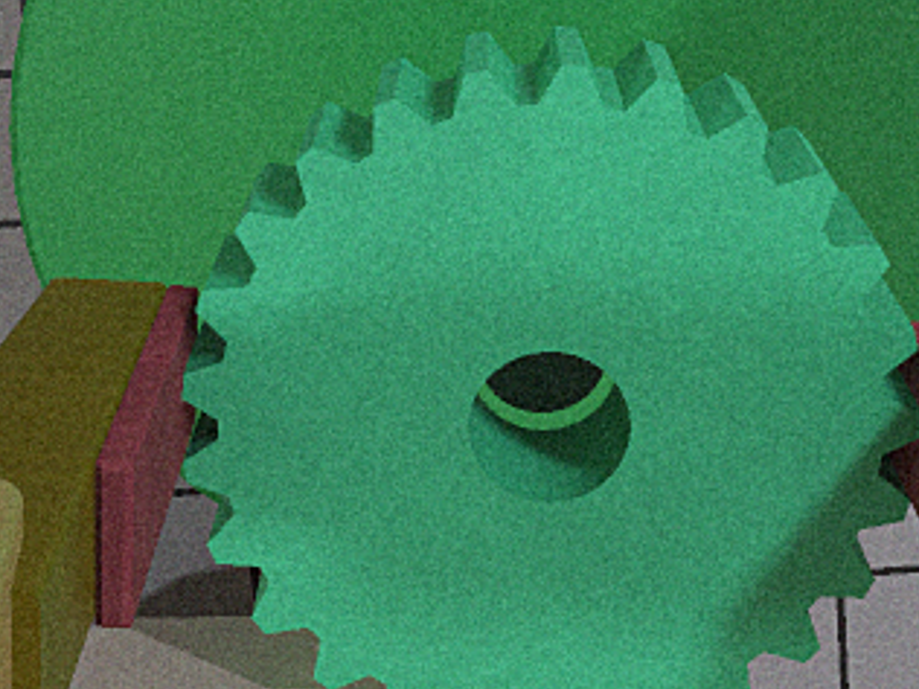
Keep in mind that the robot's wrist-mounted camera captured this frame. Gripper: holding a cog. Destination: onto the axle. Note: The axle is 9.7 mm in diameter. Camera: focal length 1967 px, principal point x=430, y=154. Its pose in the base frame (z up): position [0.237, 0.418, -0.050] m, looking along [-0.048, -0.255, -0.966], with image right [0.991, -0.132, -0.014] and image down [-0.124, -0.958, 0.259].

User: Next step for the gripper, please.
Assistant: It's lined up and straight, so push it straight on.
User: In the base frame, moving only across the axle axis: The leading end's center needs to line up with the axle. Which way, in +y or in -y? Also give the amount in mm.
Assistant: -y, 0.2 mm
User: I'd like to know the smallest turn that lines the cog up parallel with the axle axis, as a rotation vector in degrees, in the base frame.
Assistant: [0, 1, 0]
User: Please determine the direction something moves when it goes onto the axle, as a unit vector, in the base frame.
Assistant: [0.00, 0.00, -1.00]
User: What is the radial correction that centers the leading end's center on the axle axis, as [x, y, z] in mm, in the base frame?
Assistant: [0.0, -0.2, 0.0]
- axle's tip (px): x=542, y=351
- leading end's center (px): x=543, y=360
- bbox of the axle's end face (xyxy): [476, 290, 607, 412]
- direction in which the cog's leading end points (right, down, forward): [0.02, -0.26, 0.97]
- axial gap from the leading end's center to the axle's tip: 2.2 mm
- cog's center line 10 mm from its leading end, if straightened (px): x=549, y=413
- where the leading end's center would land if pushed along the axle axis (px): x=542, y=349
